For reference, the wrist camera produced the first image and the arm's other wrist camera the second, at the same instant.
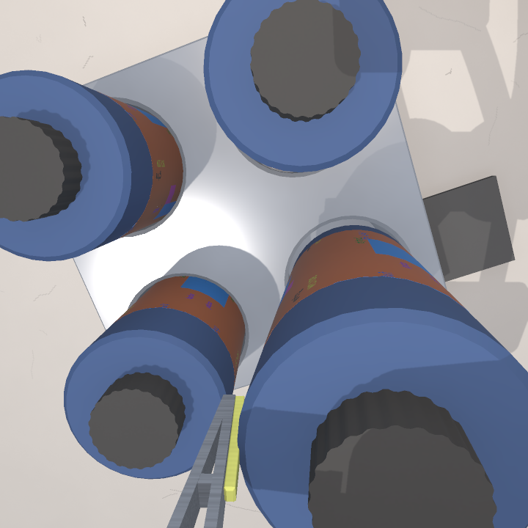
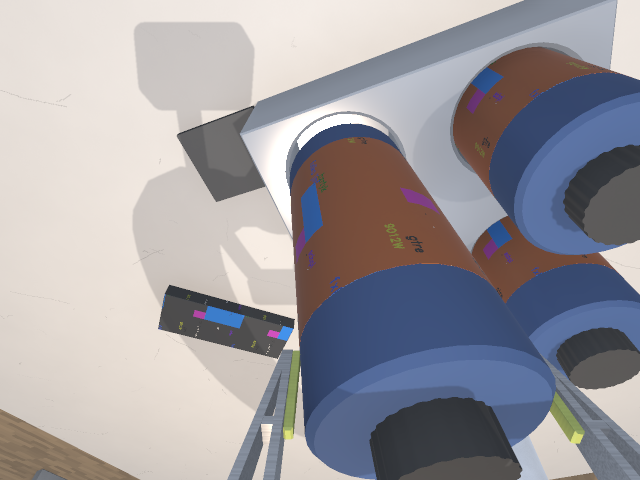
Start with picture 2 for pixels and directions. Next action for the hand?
Swing the gripped container's rear end 7 degrees left, pivoting on its leading end. Then push it straight in.

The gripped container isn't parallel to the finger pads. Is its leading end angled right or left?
Left
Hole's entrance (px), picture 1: [349, 281]
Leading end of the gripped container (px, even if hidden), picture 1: [352, 286]
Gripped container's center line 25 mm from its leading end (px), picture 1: [355, 300]
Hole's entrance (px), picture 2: [345, 172]
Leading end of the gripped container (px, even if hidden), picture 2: [346, 178]
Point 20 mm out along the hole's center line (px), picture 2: [347, 189]
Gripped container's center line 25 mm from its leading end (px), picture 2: [354, 202]
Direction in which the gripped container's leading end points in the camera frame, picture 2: [-0.10, -0.60, 0.80]
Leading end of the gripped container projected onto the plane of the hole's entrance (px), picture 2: [345, 172]
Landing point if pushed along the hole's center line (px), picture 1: [349, 281]

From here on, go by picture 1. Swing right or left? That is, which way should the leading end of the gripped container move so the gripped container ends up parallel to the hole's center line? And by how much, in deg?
7 degrees left

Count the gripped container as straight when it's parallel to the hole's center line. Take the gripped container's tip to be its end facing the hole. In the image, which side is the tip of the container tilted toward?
Right
